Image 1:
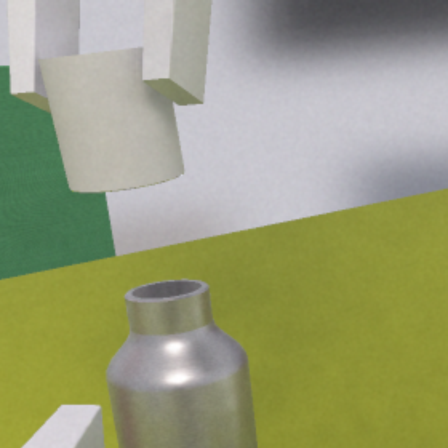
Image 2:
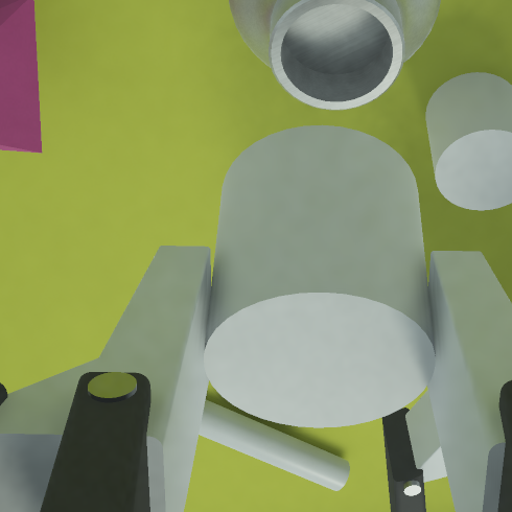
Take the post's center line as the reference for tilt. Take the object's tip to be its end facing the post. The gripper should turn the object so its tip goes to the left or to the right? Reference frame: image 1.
So the tip goes to the left.
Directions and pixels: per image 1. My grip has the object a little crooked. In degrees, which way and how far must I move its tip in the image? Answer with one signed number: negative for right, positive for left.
3°
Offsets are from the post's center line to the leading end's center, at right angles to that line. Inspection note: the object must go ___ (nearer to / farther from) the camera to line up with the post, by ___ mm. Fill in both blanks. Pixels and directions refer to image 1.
Farther from, 4 mm
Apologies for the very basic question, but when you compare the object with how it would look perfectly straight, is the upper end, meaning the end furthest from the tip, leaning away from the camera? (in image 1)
No
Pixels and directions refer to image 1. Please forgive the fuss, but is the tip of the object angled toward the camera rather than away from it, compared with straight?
No
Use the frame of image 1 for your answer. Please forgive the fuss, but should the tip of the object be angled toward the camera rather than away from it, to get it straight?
Yes
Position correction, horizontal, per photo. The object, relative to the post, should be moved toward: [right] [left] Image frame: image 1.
Right
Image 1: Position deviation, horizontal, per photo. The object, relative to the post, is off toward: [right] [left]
Left
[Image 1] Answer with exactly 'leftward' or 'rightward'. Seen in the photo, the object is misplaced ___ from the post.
leftward
